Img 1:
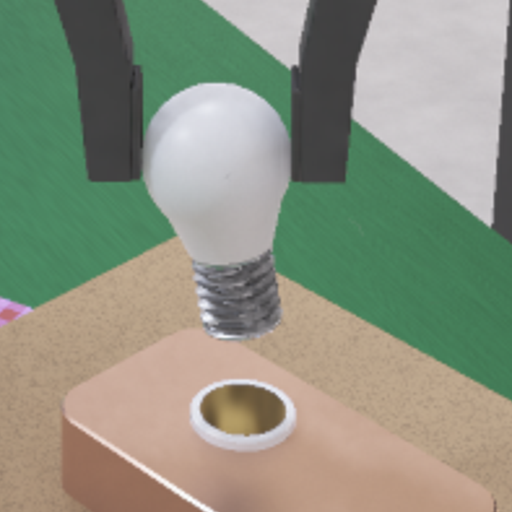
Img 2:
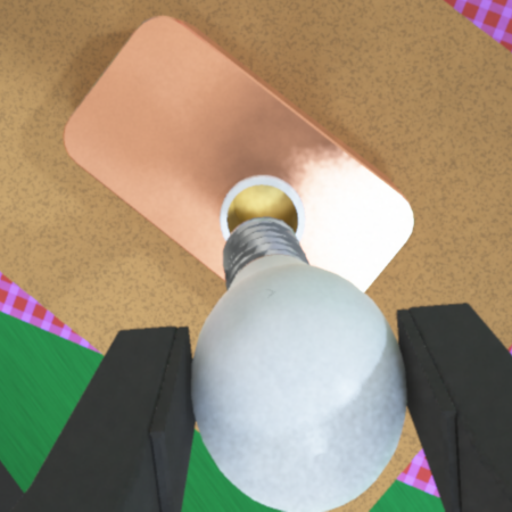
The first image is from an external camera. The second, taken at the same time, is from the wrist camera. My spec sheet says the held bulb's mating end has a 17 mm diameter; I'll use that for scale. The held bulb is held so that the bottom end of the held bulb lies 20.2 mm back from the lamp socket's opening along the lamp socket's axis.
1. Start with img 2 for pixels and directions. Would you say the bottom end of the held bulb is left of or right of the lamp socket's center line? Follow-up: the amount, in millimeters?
1 mm right
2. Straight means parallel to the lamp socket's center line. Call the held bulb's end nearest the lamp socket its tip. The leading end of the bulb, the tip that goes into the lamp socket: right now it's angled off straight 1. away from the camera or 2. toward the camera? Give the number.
2
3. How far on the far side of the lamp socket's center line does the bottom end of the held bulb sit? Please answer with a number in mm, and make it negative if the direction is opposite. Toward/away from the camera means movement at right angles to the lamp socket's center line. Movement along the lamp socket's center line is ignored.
0
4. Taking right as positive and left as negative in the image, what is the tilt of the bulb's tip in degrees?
-12°
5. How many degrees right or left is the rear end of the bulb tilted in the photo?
12° right.
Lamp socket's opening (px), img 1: [242, 409]
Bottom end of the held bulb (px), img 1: [242, 323]
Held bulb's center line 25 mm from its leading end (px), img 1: [224, 209]
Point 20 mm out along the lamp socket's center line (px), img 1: [245, 326]
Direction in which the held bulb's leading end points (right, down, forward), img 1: [0.16, 0.96, 0.22]
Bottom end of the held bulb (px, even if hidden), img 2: [261, 252]
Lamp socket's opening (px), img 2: [262, 220]
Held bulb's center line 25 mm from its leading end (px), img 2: [283, 327]
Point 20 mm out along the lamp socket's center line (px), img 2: [258, 250]
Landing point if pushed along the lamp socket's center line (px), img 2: [265, 222]
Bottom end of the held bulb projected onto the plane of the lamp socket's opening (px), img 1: [240, 407]
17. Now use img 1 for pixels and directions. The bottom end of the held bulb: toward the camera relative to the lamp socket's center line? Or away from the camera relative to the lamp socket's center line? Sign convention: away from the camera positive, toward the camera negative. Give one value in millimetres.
+1
